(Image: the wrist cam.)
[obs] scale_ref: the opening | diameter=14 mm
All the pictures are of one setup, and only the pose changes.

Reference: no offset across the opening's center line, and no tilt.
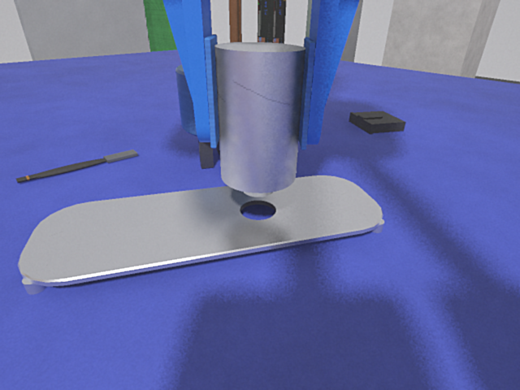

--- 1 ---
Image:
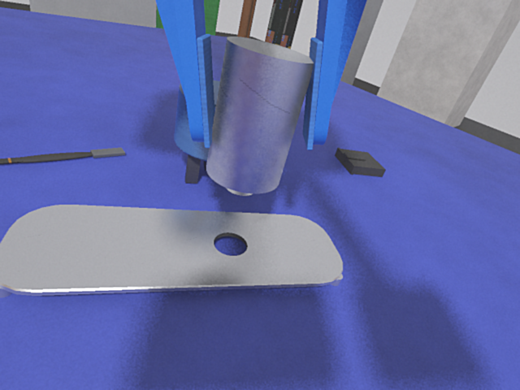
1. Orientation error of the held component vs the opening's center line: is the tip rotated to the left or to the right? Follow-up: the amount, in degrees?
0 deg
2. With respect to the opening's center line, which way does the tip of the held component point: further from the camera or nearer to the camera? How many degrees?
0 deg
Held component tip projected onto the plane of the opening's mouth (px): (228, 240)
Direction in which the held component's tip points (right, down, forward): [-0.24, 0.83, 0.51]
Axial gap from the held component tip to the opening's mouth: 26.1 mm

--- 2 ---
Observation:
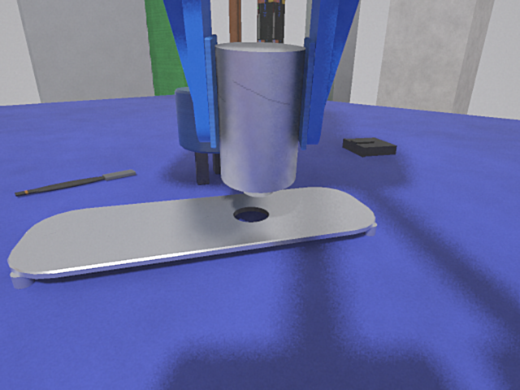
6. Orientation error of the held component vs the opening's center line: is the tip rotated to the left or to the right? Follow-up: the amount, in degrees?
0 deg
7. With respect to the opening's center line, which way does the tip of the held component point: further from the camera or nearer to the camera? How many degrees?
Further, 8 deg
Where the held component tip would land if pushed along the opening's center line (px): (258, 216)
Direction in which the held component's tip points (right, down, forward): [-0.03, 0.87, 0.50]
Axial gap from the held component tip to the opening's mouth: 11.1 mm
